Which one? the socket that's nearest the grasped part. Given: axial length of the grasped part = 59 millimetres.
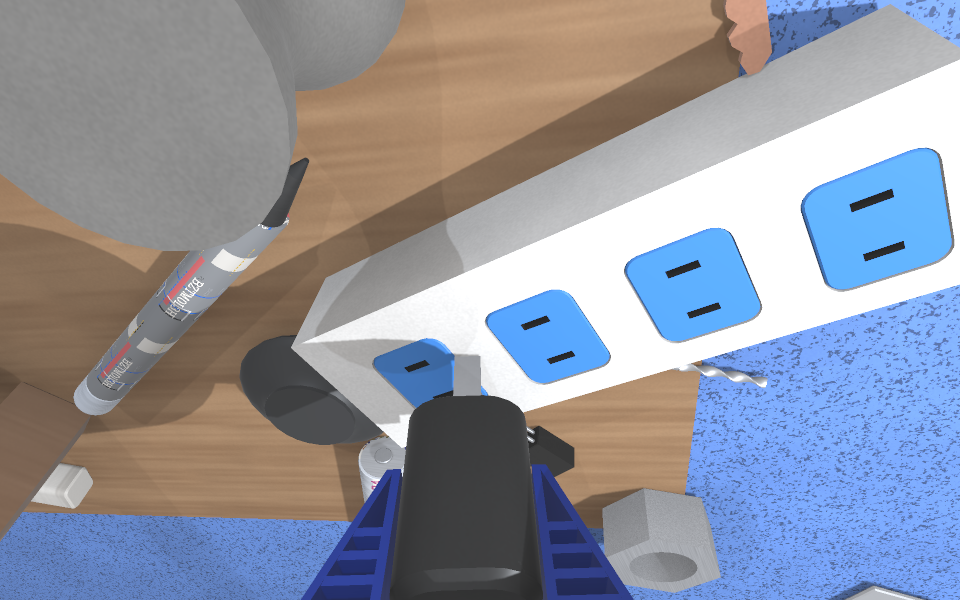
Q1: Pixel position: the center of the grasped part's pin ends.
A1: (468, 376)
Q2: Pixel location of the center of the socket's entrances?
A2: (431, 381)
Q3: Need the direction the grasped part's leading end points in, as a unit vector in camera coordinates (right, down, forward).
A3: [-0.01, -0.59, 0.81]
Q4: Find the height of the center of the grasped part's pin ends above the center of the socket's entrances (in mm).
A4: 1.0 mm
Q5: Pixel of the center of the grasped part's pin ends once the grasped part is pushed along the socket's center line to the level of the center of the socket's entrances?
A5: (469, 373)
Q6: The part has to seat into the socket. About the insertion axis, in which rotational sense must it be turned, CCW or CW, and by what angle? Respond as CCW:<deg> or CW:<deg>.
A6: CCW:30
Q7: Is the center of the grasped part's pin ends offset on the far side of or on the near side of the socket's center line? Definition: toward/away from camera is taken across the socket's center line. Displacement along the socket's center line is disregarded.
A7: near side
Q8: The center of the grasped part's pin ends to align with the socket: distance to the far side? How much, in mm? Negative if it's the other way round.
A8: 6.0
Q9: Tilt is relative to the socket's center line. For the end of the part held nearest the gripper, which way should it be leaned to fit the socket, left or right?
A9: left
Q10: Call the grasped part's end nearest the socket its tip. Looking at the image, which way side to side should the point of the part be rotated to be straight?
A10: Right
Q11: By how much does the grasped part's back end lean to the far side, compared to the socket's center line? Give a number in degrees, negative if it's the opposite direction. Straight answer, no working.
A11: -5
